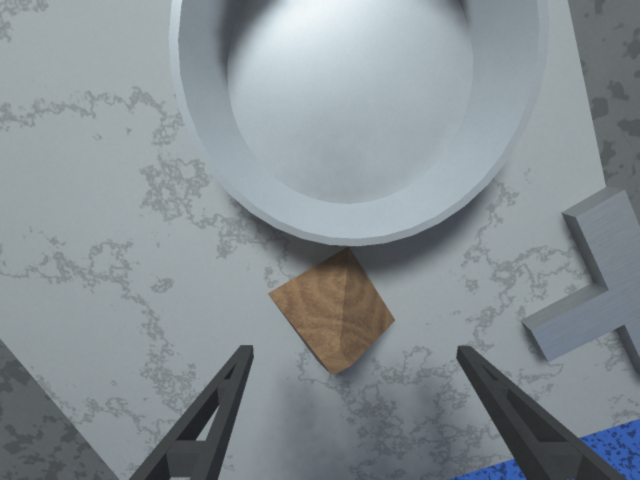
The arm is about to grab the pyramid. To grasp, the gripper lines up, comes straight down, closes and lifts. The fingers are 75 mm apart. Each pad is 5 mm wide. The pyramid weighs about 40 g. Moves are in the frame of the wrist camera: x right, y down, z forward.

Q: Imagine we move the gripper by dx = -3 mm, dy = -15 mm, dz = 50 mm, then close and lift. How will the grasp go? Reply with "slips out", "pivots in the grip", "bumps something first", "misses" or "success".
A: slips out

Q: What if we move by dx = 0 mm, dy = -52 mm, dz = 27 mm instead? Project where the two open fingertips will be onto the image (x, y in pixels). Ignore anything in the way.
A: (265, 215) and (431, 216)

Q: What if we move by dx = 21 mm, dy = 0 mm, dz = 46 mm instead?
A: (313, 320) and (461, 321)

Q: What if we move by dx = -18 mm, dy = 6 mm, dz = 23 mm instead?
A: (223, 347) and (394, 347)

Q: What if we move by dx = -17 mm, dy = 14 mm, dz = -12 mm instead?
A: (196, 405) and (422, 406)

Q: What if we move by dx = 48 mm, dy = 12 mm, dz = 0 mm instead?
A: (382, 384) and (586, 385)

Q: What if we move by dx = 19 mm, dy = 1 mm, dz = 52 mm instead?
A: (308, 320) and (452, 320)

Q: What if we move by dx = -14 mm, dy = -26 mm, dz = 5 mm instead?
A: (218, 280) and (414, 280)
